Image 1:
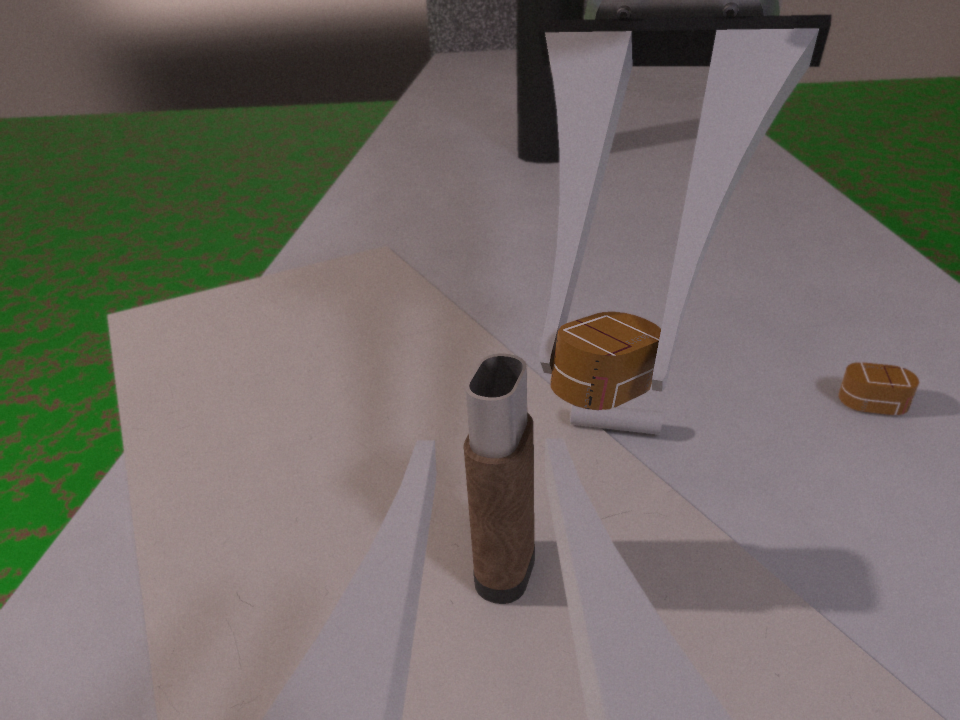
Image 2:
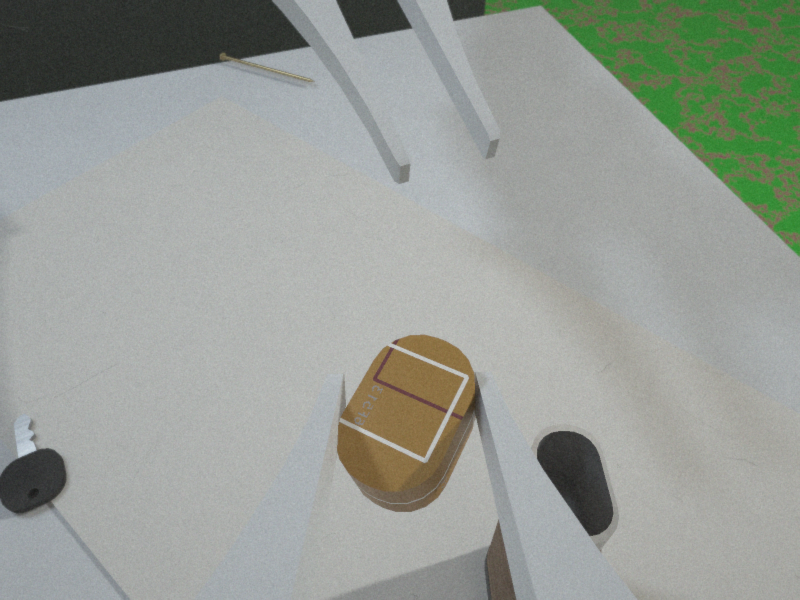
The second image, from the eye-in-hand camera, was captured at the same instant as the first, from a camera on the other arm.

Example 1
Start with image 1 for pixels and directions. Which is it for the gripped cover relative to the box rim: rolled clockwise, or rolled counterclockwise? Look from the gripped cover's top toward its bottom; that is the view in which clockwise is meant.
clockwise

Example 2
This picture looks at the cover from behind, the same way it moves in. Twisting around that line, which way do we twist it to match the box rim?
Counterclockwise.

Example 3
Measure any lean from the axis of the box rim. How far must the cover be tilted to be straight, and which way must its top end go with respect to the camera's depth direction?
5 degrees, top end toward the camera

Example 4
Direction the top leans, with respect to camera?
Away from the camera.

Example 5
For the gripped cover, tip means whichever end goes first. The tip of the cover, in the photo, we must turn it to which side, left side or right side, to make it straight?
right

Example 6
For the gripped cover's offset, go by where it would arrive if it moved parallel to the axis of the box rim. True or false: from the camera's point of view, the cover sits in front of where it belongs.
True

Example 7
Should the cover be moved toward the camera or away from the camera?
away from the camera

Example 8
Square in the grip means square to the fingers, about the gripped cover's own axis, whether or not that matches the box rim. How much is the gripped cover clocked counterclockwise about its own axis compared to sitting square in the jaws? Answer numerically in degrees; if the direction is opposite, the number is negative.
-28

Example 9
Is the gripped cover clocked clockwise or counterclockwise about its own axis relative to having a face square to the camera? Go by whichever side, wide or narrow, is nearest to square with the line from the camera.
clockwise
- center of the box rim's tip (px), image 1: [496, 375]
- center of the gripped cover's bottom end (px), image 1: [601, 384]
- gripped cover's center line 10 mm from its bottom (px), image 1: [607, 353]
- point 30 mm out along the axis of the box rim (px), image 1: [492, 290]
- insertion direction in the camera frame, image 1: [0.05, 0.84, 0.54]
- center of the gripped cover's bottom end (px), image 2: [414, 436]
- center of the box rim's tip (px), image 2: [573, 480]
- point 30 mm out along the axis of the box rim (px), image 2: [608, 414]
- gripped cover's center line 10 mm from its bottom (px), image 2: [409, 419]
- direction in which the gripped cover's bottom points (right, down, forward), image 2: [0.12, 0.52, 0.84]
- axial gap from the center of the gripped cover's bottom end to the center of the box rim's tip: 8.0 mm
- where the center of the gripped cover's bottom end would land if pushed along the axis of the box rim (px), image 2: [414, 452]
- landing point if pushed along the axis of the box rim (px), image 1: [599, 406]

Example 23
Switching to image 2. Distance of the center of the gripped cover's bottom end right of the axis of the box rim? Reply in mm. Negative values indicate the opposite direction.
-34.7
